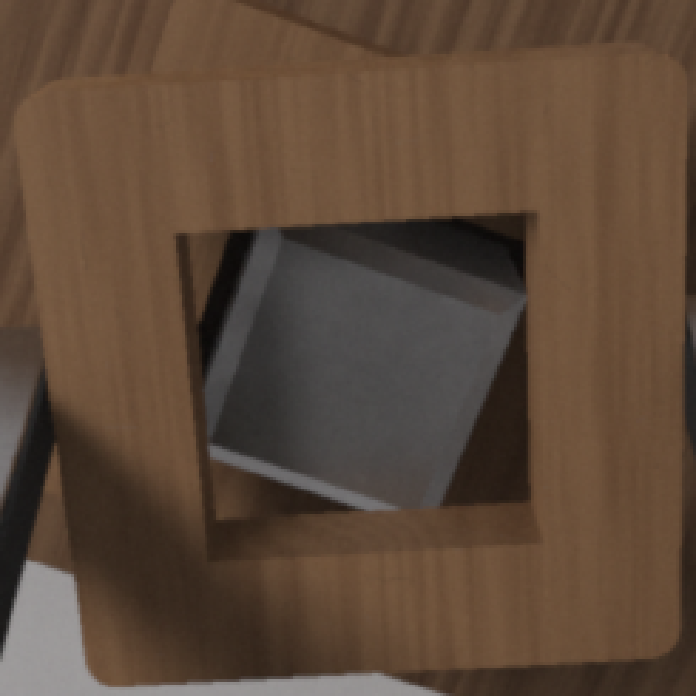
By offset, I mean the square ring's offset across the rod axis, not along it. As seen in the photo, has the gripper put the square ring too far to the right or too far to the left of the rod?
It has put it too far to the right.
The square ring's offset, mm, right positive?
1 mm
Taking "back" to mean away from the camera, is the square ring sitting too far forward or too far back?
too far forward
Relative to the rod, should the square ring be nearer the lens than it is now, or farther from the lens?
Farther
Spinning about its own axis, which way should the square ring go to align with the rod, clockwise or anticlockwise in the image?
It should go clockwise.
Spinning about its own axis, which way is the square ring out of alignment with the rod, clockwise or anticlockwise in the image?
It's out anticlockwise.
